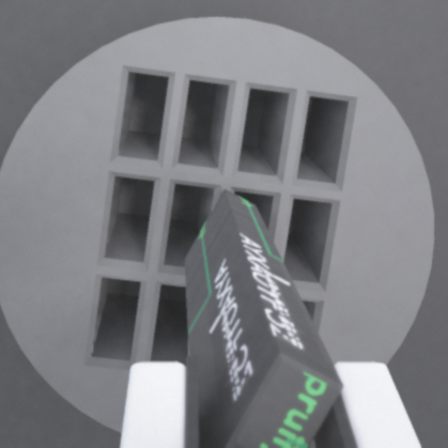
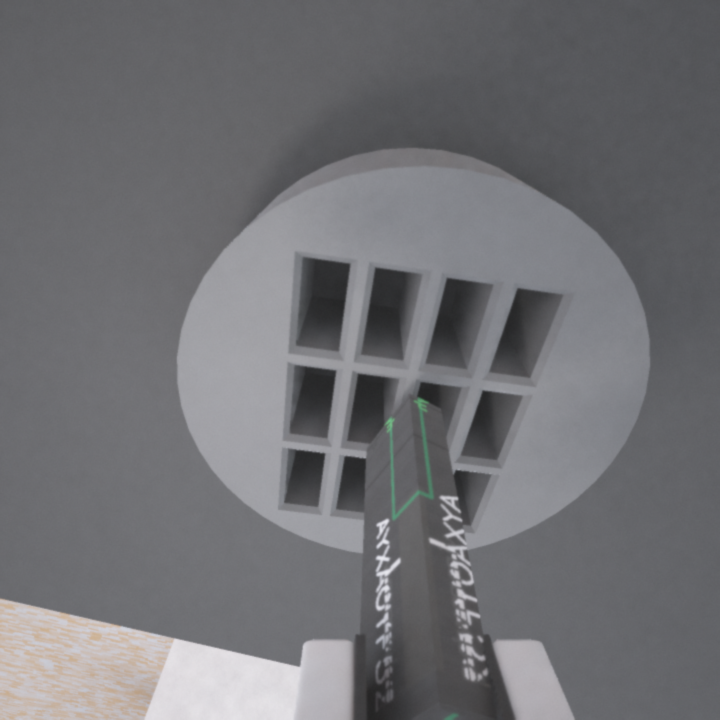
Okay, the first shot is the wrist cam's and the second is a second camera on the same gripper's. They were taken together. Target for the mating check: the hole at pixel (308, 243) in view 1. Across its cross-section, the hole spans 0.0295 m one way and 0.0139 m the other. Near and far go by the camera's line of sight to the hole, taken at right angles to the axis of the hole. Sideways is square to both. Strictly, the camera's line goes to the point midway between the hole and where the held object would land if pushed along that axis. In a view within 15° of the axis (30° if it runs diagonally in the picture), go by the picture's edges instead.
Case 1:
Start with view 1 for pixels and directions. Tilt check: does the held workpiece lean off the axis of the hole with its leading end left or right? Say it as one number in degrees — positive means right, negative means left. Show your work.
Leading end at [219, 231]
50 mm back along its center line: [240, 317]
If it were straight, that would be at [239, 321]
The difference has a component of 2.5 px right
At about 4.23 px/mm, that's 2.5 / 4.23 = 0.6 mm
Its tail end leans asin(0.6 / 50) = 1° that way, so its leading end points left
=> -1
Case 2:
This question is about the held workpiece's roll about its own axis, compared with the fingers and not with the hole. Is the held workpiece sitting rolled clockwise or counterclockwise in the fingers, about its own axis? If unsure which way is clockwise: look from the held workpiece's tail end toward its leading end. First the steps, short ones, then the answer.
Across its leading end, its midline runs from [206, 224] to [233, 239]
Square in the fingers, that would run from [204, 231] to [235, 231]
So it's rolled about 29° clockwise
=> clockwise
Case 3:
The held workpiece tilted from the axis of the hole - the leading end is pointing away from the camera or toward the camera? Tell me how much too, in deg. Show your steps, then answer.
Leading end at [219, 231]
50 mm back along its center line: [240, 317]
If it were straight, that would be at [239, 321]
The difference has a component of 3.3 px toward the camera
At about 4.04 px/mm, that's 3.3 / 4.04 = 0.8 mm
Its tail end leans asin(0.8 / 50) = 1° that way, so its leading end points away from the camera
=> away, 1°
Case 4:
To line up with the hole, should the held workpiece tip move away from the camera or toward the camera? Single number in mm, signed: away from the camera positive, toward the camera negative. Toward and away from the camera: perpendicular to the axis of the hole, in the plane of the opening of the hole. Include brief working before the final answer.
View 1: leading end at [219, 231], hole at [308, 243]
View 2: leading end at [402, 428], hole at [311, 406]
Let g be the gap along the axis, d the offset away from view 1's camera, and s the offset to the right in view 1
s ≈ -26.4 mm
In view 1 it looks -17.4 mm out along the axis: 0.48 g + 0.87 d + 0.13 s = -17.4
In view 2 it looks 1.0 mm out along the axis: 0.61 g - 0.64 d + 0.46 s = 1.0
Solving: g = 3.0 mm, d = -17.7 mm
=> 17.7
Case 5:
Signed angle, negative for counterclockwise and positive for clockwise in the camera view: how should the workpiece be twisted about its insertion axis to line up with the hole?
-21°
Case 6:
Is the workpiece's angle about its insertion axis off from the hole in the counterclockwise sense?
No.
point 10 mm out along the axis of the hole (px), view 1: [316, 257]
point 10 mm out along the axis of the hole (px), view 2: [307, 425]
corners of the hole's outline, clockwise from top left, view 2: [293, 367], [336, 373], [327, 442], [288, 437]
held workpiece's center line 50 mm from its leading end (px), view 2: [411, 561]
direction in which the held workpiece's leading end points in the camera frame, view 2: [0.04, -0.53, 0.85]
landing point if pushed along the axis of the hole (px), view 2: [401, 422]
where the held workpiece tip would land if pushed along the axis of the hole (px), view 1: [219, 228]
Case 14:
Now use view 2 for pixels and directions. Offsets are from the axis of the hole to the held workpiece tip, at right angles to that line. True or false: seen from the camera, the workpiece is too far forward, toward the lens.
False
